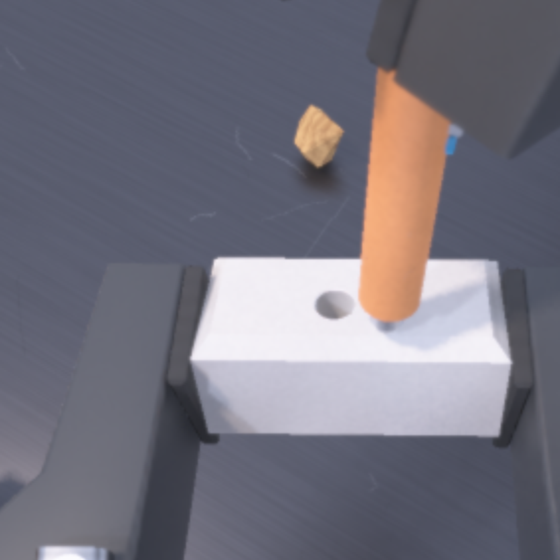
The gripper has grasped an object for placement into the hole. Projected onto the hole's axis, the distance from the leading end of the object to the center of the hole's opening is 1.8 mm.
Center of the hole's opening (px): [335, 303]
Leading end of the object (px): [385, 326]
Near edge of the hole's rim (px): [334, 318]
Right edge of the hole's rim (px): [355, 303]
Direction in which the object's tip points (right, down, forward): [-0.08, 0.70, 0.71]
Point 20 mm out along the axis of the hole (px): [327, 163]
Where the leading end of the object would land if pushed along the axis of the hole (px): [385, 337]
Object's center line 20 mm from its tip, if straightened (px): [386, 180]
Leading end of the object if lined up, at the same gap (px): [334, 292]

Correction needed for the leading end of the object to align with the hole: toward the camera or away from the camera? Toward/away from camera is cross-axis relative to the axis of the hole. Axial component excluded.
Away

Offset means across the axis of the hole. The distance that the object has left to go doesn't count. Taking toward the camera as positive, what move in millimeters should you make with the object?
-5.4 mm

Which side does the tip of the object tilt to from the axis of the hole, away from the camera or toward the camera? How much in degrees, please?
4 degrees away

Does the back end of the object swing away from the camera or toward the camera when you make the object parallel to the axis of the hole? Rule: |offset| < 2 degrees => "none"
Away

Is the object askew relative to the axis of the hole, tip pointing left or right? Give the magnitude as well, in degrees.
4 degrees left

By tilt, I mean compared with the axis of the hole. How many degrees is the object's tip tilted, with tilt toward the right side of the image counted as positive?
-4°
